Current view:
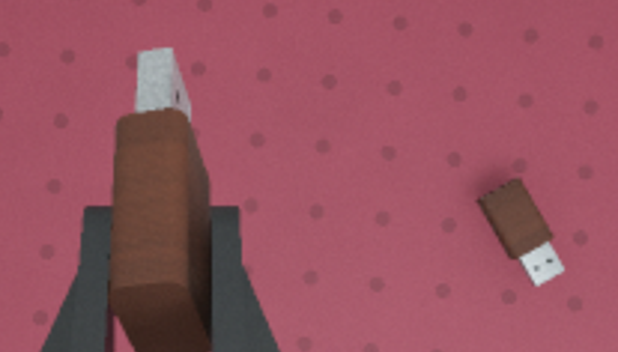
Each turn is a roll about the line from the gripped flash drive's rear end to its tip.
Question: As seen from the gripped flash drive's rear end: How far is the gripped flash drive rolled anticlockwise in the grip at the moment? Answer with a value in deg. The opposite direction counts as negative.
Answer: 12

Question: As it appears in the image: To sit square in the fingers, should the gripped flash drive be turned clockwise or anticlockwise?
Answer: clockwise

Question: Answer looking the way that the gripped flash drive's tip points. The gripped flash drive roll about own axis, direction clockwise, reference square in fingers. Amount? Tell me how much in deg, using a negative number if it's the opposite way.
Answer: -12

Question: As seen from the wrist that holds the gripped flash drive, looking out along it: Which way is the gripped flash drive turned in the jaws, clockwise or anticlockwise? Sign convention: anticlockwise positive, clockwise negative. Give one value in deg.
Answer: 12
